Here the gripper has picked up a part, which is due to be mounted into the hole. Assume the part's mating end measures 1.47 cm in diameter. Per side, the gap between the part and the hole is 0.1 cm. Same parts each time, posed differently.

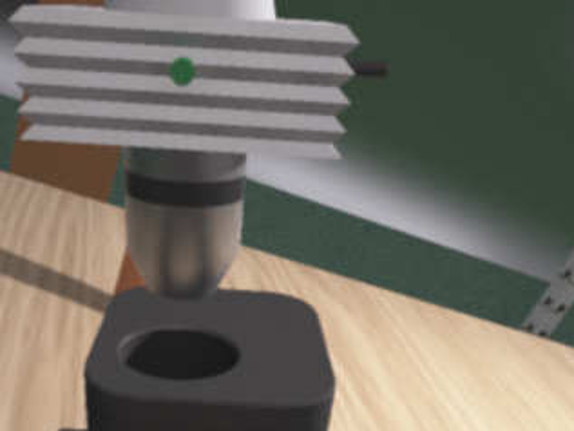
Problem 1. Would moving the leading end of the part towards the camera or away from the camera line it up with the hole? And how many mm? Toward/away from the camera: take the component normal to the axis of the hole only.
0.0 mm
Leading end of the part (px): (181, 286)
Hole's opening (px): (179, 350)
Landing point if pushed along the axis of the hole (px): (179, 350)

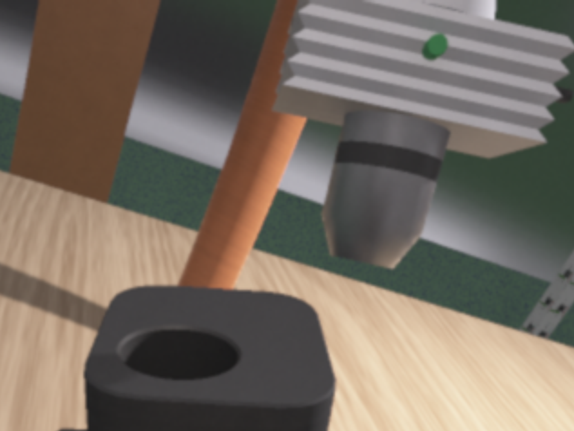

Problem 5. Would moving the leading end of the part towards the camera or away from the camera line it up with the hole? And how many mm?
Towards, 13.8 mm
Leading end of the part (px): (361, 261)
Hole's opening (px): (179, 350)
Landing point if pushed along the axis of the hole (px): (349, 328)
